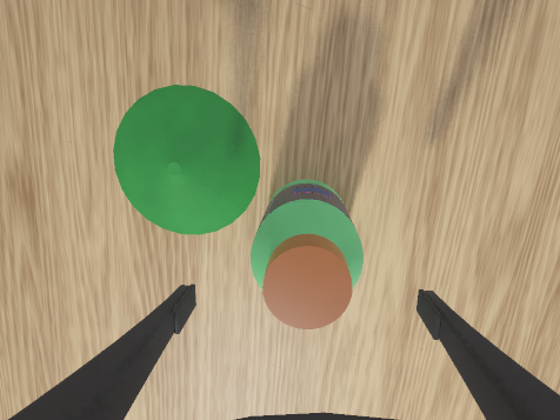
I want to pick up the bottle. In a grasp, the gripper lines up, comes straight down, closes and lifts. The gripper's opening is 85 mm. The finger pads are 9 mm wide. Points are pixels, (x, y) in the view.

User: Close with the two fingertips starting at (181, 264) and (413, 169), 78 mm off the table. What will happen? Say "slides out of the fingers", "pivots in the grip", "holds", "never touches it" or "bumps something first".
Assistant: slides out of the fingers
